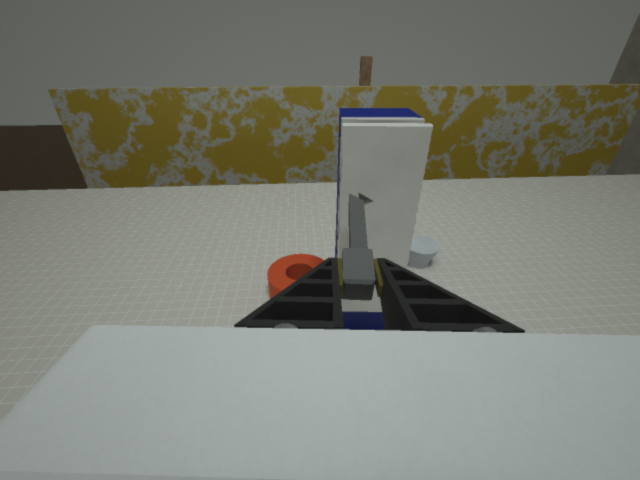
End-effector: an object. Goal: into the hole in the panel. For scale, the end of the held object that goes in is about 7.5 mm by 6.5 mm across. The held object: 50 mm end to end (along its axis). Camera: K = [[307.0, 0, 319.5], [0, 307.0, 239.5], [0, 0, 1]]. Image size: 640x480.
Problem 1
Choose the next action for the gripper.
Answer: Tilt the object's tail end 4° right and 11° towards the camera, pivoting on its tip. Shift the object 0.0040 m right and 0.0036 m away from the camera. Then guide it straight in.
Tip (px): (353, 200)
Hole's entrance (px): (363, 200)
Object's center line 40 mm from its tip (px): (356, 269)
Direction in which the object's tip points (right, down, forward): [0.06, -0.68, 0.73]
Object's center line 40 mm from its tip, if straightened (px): (362, 251)
